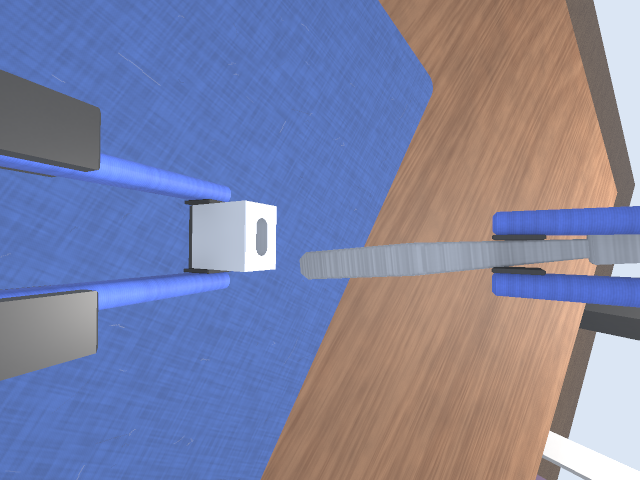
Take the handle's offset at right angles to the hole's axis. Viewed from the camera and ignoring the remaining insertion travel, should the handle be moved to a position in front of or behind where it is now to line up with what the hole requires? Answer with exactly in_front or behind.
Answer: in_front

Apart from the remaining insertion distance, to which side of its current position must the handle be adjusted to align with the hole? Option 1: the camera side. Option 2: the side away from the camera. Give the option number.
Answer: 1

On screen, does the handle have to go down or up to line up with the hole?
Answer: Up

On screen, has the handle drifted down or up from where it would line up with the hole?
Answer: Down

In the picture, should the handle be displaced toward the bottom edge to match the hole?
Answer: No

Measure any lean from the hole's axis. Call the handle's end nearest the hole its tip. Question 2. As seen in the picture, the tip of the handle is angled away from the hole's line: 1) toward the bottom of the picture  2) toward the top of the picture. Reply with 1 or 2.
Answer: 1

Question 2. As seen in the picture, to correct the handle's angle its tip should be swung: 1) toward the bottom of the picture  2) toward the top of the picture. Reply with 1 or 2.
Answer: 2
